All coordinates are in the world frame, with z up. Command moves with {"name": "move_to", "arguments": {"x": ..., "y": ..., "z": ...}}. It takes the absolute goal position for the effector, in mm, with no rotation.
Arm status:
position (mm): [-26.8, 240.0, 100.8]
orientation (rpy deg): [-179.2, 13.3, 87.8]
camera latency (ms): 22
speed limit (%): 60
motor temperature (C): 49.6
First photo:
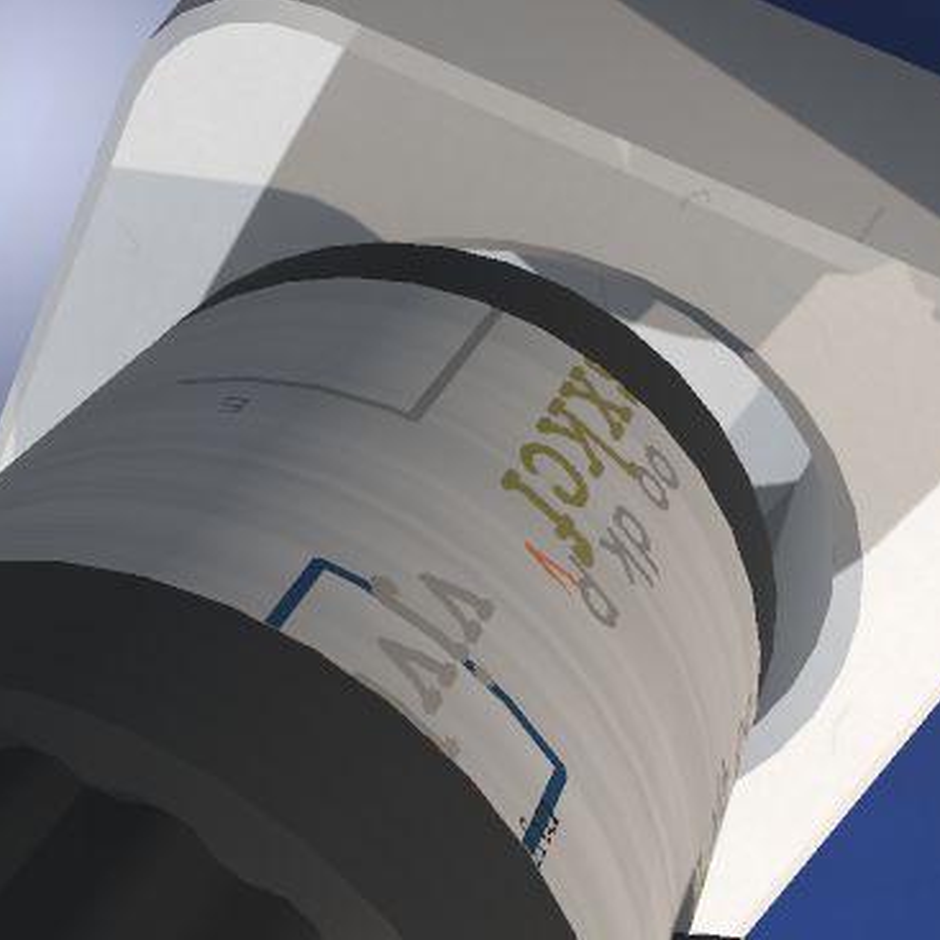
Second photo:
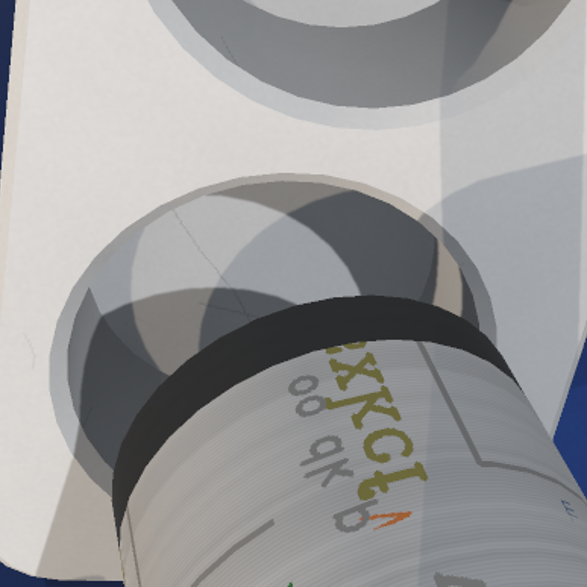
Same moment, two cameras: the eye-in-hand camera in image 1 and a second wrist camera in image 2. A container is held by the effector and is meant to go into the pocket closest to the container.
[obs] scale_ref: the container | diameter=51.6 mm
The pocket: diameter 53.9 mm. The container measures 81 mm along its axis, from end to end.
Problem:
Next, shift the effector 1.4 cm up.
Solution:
{"name": "move_to", "arguments": {"x": -26.8, "y": 240.0, "z": 114.8}}
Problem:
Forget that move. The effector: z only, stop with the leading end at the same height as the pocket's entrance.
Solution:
{"name": "move_to", "arguments": {"x": -26.8, "y": 240.0, "z": 91.1}}
